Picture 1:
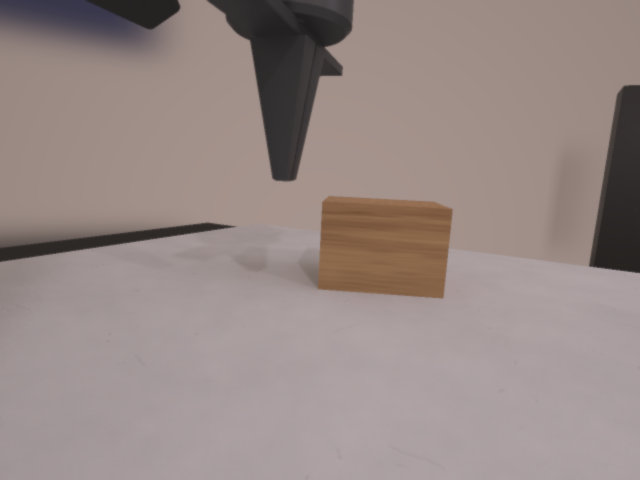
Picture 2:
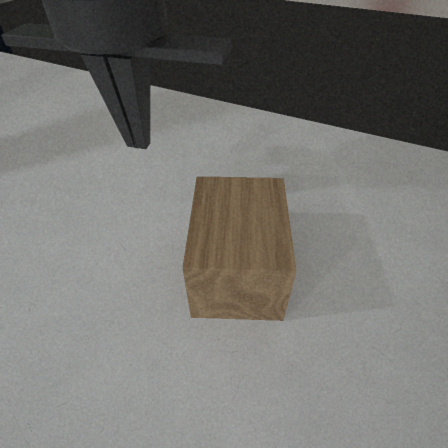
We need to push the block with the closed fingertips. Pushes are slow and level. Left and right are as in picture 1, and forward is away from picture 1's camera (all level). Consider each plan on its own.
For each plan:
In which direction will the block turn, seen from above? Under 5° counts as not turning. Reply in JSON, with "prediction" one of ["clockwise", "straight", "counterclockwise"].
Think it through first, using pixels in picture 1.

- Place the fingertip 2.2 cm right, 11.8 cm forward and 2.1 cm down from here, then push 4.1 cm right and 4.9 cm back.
Center of mass: (380, 242)
Path: (323, 203) to (383, 212)
Looking along the push, its line passes 0.2 cm left of the center of mass.
The fingertip meets that side 45° from head-on, so it slides along it, and the force ends up right of the center of mass.
That turns it counterclockwise.
Answer: {"prediction": "counterclockwise"}

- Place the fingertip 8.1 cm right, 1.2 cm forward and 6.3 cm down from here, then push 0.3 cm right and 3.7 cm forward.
Center of mass: (380, 242)
Path: (424, 299) to (415, 281)
Looking along the push, its line passes 2.4 cm right of the center of mass.
Pushing on the right turns it counterclockwise.
Answer: {"prediction": "counterclockwise"}

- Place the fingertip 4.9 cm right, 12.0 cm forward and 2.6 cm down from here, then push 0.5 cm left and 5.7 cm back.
Center of mass: (380, 242)
Path: (355, 212) to (355, 220)
Looking along the push, its line passes 1.8 cm right of the center of mass.
Pushing on the right turns it counterclockwise.
Answer: {"prediction": "counterclockwise"}

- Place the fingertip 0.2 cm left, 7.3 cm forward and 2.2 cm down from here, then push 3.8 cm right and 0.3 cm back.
Center of mass: (380, 242)
Path: (289, 209) to (343, 212)
The line of the push goes through the center of mass.
That leaves almost no lever to turn it.
Answer: {"prediction": "straight"}
